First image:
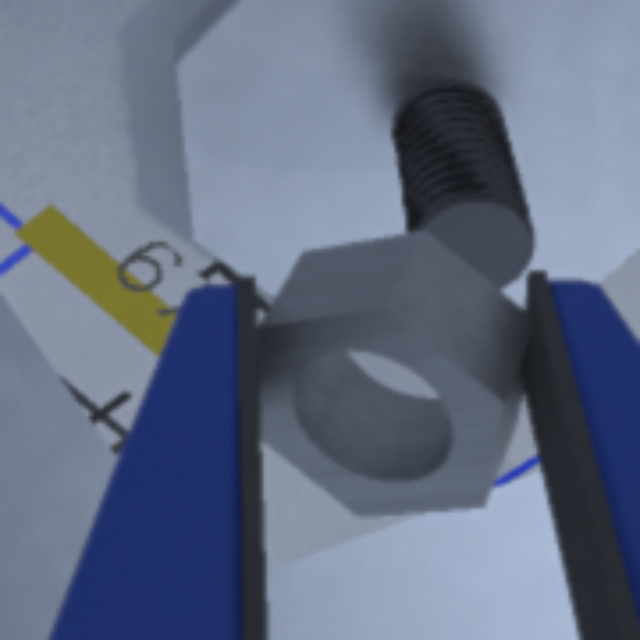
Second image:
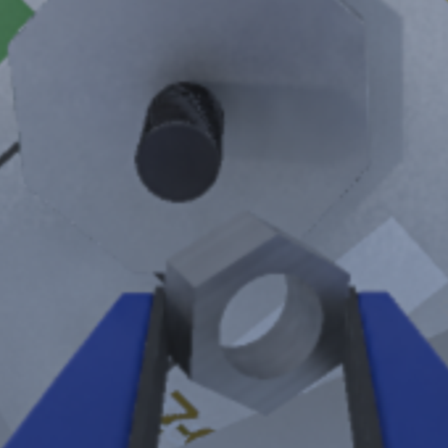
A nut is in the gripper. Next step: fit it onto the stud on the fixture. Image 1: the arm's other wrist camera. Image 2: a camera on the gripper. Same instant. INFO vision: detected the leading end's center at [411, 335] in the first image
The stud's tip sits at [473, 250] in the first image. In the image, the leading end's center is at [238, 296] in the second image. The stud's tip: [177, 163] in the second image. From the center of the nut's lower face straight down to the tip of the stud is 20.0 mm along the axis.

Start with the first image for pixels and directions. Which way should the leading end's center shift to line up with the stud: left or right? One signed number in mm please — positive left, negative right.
-5.4
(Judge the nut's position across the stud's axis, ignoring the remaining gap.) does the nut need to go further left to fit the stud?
no
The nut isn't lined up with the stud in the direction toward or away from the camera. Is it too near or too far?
Too near
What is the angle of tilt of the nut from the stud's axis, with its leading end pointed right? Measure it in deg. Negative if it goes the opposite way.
23
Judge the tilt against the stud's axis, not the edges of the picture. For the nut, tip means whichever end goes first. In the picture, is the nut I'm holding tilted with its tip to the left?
No
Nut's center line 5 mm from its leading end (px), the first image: [388, 382]
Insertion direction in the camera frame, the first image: [0.00, -0.52, 0.85]
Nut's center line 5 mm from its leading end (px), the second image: [257, 313]
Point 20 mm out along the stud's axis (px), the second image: [167, 226]
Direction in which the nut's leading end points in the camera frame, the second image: [-0.39, -0.24, 0.89]
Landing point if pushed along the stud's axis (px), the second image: [240, 226]
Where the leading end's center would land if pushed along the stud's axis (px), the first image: [387, 170]
